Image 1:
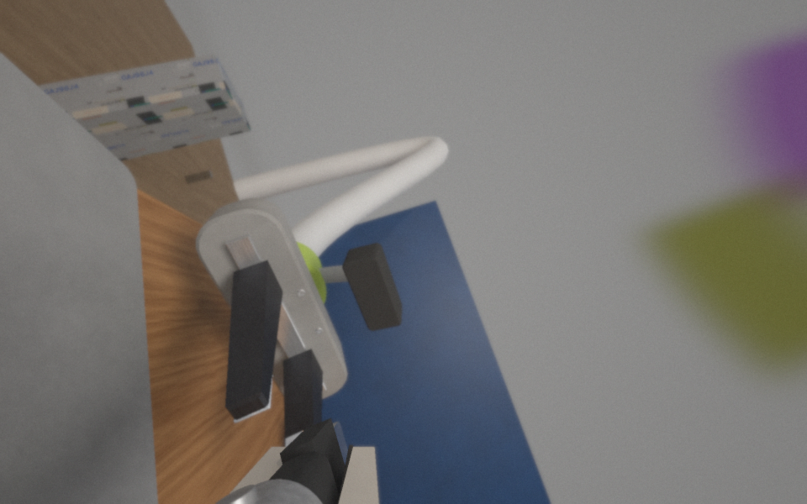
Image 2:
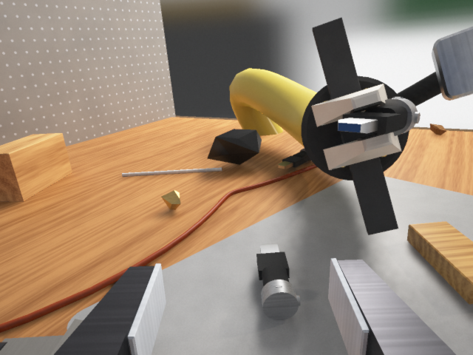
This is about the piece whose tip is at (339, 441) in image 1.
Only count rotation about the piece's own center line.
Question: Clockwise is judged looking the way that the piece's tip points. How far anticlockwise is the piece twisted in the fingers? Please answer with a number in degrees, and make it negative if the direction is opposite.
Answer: 21
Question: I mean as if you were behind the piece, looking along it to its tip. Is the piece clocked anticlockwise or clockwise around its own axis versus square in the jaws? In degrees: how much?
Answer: 21 degrees anticlockwise
